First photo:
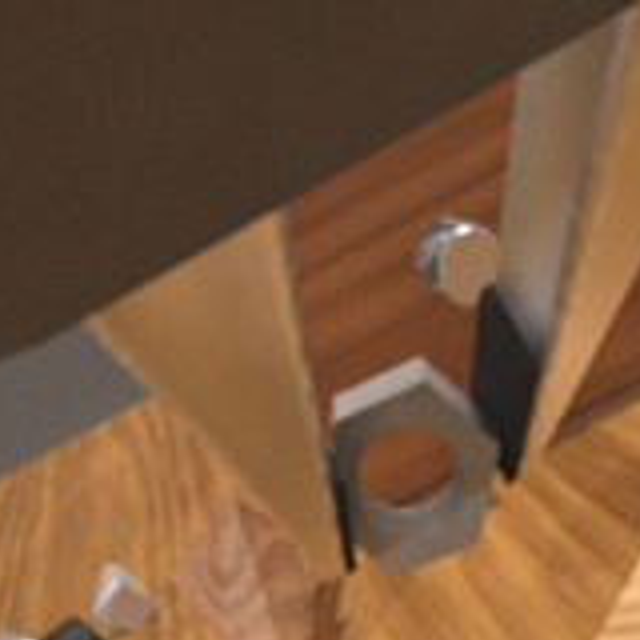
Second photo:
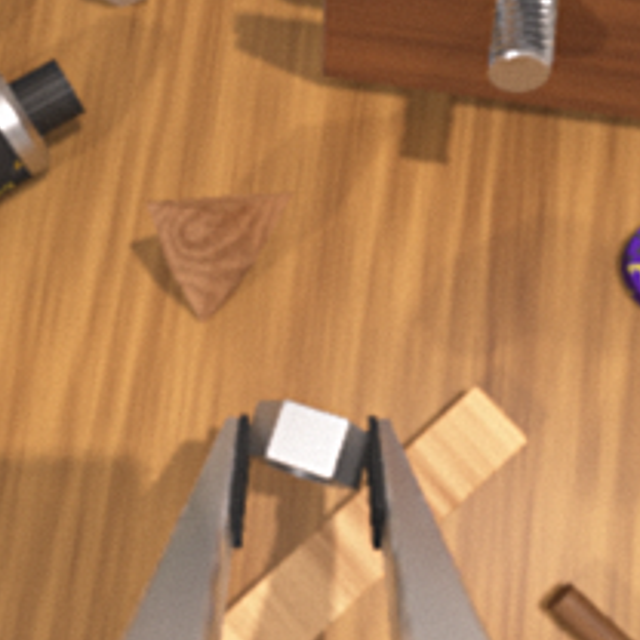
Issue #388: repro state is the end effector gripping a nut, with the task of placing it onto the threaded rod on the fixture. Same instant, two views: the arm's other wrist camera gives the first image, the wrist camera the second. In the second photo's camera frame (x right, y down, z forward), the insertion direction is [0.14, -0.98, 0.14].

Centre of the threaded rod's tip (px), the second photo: [518, 74]
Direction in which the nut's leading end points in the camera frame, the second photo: [0.31, -0.94, 0.13]

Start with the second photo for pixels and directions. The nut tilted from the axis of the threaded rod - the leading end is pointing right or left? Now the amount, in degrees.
Right, 10°

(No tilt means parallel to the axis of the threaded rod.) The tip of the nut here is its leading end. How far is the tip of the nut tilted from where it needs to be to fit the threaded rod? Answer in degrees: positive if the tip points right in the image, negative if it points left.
+10°
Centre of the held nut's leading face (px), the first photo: [406, 456]
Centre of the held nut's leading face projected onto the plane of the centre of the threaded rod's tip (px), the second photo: [367, 59]
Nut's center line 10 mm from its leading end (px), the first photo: [409, 484]
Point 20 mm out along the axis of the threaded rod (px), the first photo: [502, 281]
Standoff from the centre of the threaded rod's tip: 71 mm
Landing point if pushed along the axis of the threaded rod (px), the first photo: [328, 355]
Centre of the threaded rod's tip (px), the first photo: [471, 267]
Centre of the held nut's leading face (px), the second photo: [316, 418]

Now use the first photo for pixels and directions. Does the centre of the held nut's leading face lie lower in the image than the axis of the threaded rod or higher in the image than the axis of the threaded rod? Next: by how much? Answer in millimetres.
Lower, 13 mm

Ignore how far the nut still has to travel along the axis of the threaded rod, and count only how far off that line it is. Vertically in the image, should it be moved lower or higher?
Higher
